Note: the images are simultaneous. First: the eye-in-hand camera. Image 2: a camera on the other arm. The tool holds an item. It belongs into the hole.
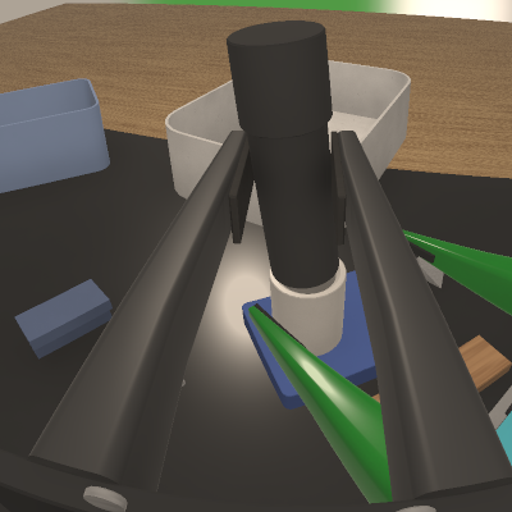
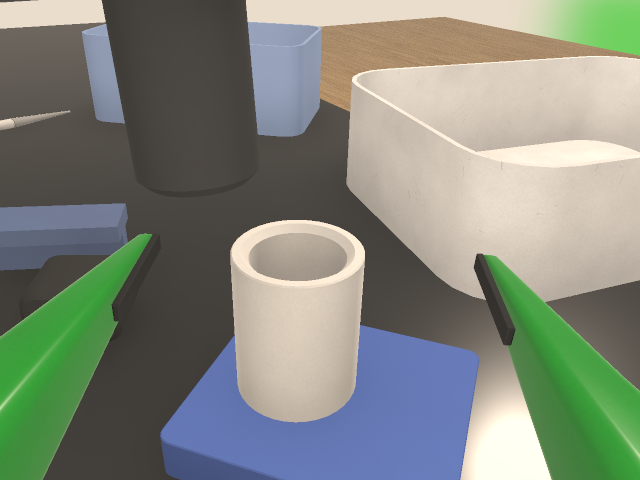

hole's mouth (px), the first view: (307, 271)
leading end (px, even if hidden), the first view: (305, 268)
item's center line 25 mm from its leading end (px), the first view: (298, 217)
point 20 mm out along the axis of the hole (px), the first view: (307, 238)
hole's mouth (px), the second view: (298, 249)
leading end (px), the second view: (200, 178)
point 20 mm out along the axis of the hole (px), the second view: (298, 180)
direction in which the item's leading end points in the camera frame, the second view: [0.04, 0.90, 0.43]
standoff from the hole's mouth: 28.6 mm
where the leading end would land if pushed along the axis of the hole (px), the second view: (209, 291)
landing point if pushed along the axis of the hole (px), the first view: (305, 316)
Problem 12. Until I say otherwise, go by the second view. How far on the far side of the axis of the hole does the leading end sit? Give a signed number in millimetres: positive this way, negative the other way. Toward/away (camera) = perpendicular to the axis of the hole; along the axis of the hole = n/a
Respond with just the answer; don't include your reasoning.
-18.1
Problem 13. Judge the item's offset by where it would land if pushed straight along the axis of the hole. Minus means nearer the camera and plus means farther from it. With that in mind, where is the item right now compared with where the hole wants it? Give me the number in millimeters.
-18.1 mm
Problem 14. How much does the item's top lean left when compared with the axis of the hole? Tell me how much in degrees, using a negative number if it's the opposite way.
3
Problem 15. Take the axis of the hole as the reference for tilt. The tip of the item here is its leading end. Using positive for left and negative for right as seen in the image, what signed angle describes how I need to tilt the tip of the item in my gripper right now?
3°
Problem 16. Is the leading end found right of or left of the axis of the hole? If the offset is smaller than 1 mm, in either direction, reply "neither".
left
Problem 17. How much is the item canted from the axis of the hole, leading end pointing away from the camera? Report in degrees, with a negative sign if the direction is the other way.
-4
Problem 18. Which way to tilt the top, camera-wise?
Toward the camera.
